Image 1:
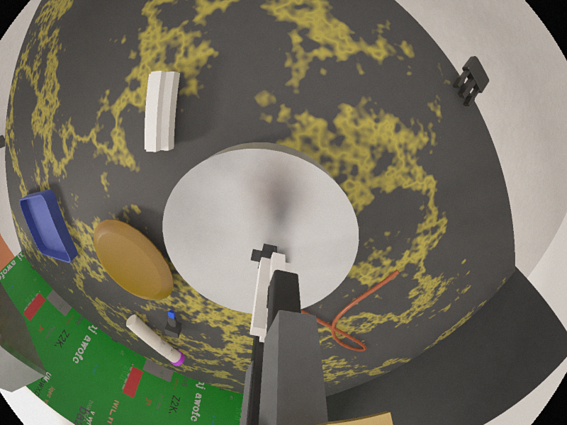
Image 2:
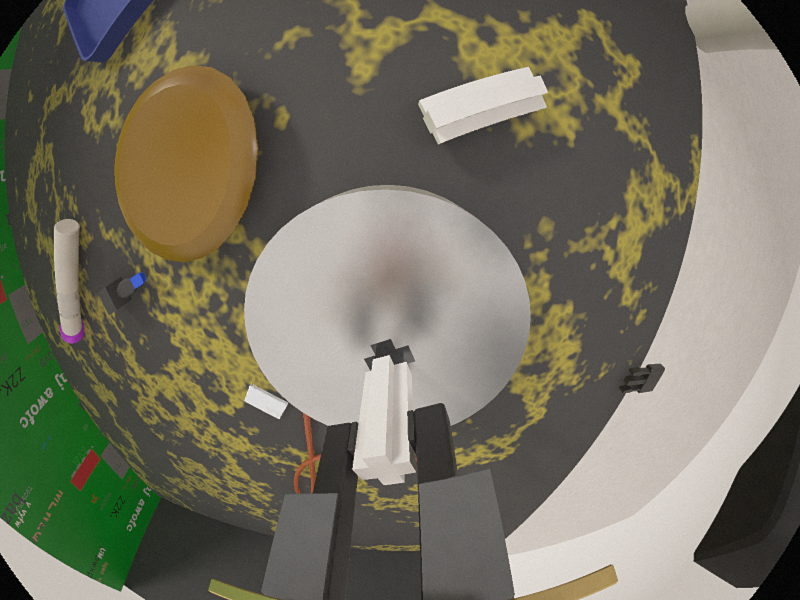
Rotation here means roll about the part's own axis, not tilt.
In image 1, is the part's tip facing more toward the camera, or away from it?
Away
